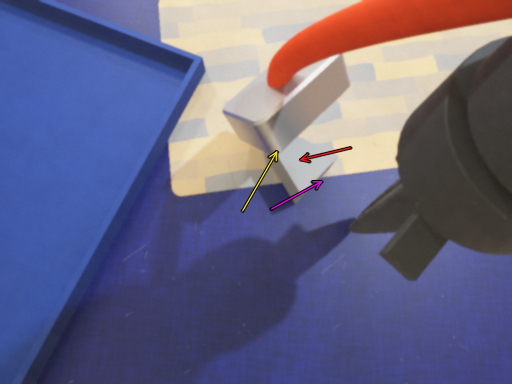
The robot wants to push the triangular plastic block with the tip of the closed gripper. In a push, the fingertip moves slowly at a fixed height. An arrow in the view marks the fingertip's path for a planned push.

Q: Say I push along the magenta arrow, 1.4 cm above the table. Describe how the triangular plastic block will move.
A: It slides, and turns counterclockwise by about 50° (seen from above).
